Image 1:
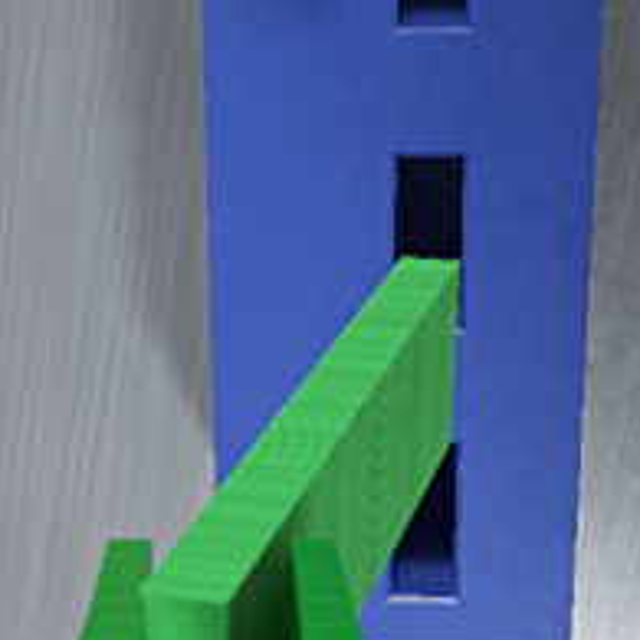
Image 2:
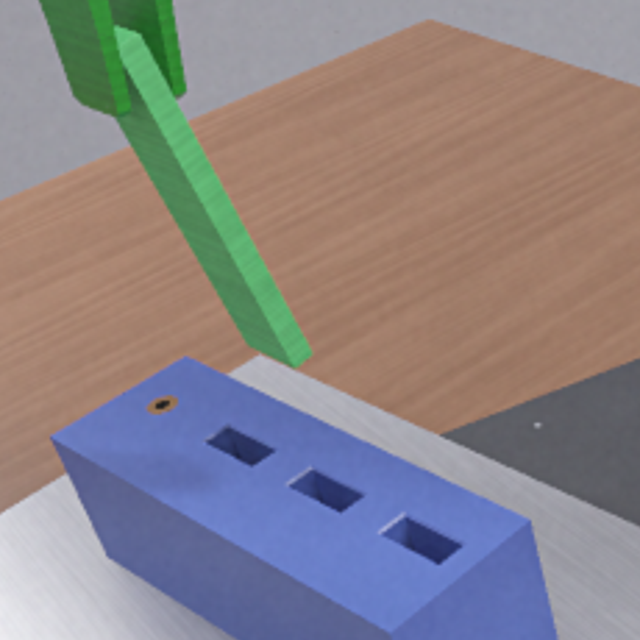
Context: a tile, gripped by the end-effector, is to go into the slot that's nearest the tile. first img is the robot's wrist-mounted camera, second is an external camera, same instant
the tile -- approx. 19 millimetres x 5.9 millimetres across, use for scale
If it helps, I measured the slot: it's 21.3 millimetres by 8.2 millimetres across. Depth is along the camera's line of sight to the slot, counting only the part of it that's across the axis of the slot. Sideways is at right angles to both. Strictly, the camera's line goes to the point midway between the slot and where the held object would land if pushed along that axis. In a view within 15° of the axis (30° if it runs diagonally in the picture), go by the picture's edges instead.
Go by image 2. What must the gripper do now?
Tilt the tile's rear end 8.8 degrees right and 4.8 degrees farther from the camera, pivoting on its leading end. Then push it straight in.
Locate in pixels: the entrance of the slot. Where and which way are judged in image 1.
[428, 244]
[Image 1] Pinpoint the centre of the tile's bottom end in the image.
[426, 350]
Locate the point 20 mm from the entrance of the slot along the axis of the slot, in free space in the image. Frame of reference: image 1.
[426, 288]
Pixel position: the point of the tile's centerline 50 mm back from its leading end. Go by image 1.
[311, 530]
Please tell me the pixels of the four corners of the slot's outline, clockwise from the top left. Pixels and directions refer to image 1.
[394, 156], [464, 156], [460, 329], [393, 329]
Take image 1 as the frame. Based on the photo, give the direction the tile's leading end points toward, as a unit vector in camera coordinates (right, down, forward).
[0.29, -0.38, 0.87]
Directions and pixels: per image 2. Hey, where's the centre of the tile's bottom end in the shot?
[280, 350]
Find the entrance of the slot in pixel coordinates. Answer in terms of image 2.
[325, 489]
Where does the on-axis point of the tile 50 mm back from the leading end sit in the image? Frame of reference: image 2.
[183, 178]
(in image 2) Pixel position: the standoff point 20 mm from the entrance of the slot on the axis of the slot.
[304, 426]
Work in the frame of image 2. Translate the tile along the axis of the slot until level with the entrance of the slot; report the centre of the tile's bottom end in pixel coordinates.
[327, 488]
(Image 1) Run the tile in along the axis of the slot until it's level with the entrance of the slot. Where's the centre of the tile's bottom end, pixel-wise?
[430, 246]
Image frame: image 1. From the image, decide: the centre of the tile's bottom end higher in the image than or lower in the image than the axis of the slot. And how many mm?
0 mm
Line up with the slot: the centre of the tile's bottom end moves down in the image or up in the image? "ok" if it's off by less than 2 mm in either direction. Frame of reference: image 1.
ok
